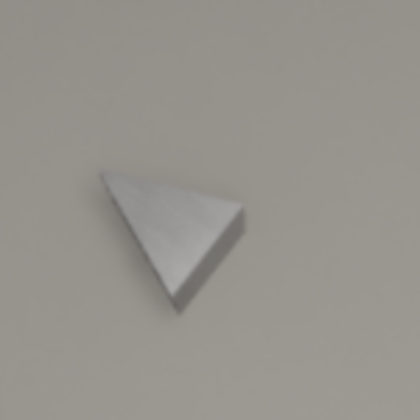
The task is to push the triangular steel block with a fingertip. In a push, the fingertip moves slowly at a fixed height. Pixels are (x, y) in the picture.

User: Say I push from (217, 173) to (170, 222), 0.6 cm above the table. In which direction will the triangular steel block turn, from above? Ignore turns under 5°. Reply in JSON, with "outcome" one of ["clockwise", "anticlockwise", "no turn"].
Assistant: {"outcome": "anticlockwise"}
